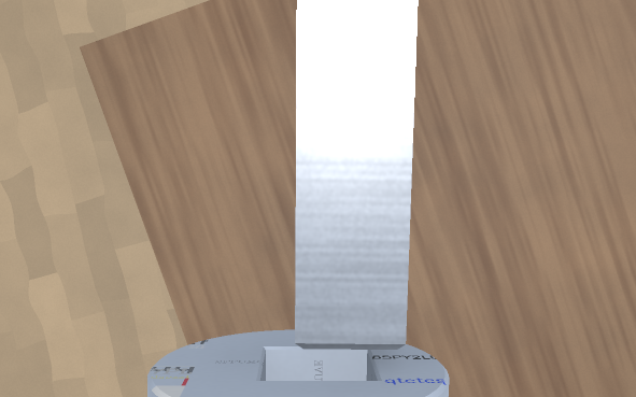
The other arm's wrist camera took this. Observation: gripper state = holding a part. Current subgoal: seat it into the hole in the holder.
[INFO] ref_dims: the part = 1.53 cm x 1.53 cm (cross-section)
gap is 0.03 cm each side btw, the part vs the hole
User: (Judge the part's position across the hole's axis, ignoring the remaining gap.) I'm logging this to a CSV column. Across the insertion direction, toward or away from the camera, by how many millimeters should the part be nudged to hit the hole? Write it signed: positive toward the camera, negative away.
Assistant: 3.5
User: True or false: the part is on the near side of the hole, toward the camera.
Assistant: False
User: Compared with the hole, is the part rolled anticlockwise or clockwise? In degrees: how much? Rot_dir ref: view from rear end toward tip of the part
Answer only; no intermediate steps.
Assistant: 2 deg clockwise
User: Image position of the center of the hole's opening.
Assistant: (317, 362)
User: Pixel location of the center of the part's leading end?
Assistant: (348, 337)
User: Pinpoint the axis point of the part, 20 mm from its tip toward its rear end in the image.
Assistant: (351, 202)
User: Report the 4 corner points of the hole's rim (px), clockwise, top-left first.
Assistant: (265, 347), (367, 347), (378, 379), (259, 379)
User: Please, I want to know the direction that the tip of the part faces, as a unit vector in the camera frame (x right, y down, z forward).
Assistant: [-0.02, 0.98, 0.18]
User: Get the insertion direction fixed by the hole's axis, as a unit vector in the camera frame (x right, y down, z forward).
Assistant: [-0.02, 0.98, 0.18]
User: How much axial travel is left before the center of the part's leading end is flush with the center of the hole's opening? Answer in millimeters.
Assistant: 2.9 mm
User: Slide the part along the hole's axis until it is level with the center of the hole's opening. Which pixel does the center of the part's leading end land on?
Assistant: (348, 355)
